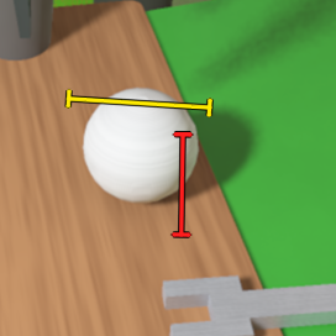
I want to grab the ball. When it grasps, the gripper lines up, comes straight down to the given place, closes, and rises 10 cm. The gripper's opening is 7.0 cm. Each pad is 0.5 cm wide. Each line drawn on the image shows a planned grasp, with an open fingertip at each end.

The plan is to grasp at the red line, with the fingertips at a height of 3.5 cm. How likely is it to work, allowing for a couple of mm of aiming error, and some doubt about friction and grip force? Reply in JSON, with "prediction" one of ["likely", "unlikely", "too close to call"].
{"prediction": "unlikely"}
